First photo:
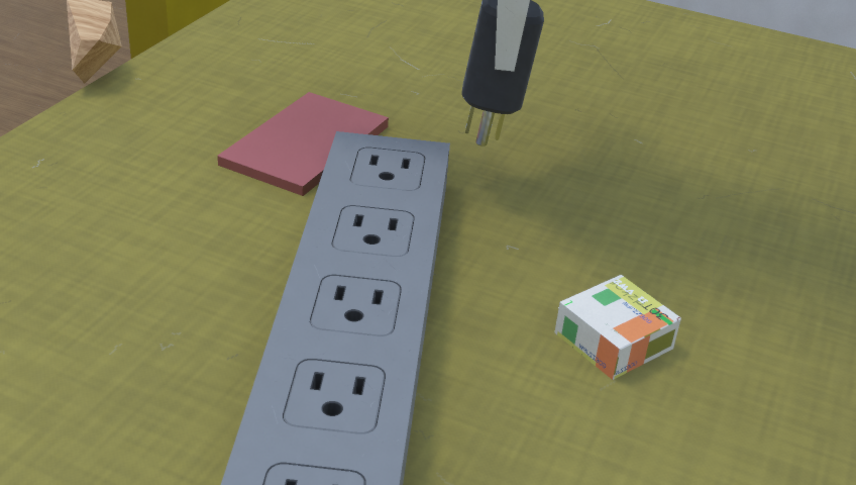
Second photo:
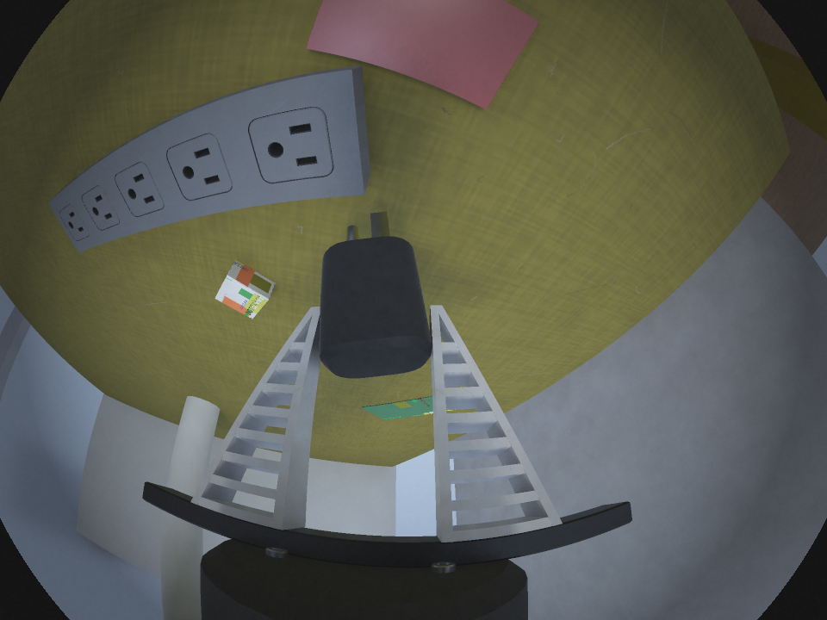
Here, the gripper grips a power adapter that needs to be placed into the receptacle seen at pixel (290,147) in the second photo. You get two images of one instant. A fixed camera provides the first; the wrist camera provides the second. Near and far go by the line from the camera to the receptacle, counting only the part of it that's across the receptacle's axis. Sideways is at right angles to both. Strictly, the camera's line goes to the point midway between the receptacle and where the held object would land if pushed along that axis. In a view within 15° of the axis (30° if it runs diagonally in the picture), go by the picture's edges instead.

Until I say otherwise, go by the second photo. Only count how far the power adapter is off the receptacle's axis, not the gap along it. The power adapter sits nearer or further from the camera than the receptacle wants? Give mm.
Further, 17 mm.

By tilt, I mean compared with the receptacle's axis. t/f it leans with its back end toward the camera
false

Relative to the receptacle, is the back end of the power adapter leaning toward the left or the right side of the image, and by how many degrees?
Toward the right side, 10 degrees

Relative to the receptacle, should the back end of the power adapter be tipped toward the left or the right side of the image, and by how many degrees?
Toward the left side, 10 degrees

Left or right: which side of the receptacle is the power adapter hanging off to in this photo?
right

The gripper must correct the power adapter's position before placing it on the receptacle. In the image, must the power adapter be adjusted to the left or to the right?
To the left

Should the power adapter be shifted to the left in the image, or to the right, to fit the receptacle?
It should be shifted to the left.
